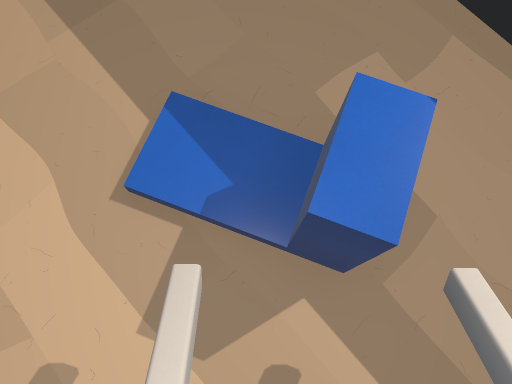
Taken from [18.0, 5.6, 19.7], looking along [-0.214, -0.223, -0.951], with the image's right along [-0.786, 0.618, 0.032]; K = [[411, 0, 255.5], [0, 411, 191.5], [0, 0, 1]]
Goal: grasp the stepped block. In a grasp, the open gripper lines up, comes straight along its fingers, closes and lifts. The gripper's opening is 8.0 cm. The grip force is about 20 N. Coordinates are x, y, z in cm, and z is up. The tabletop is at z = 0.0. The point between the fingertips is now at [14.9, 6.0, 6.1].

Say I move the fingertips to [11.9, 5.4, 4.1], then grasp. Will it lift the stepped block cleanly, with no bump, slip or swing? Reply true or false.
true
